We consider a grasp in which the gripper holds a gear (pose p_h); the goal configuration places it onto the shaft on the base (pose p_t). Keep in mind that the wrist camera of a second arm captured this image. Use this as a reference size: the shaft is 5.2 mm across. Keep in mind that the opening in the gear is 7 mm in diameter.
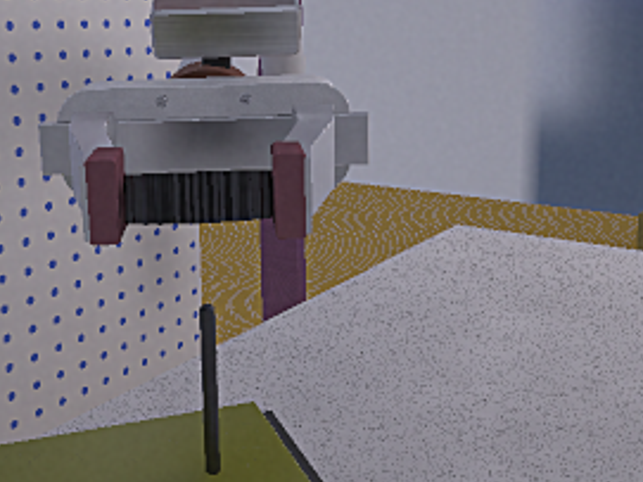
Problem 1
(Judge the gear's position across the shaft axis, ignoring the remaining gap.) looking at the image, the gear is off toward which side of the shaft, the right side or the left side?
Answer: the left side
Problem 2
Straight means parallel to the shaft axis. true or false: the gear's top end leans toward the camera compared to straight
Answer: false
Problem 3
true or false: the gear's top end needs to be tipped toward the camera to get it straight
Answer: true
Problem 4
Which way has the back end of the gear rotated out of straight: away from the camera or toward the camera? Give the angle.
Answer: Away from the camera, 11°
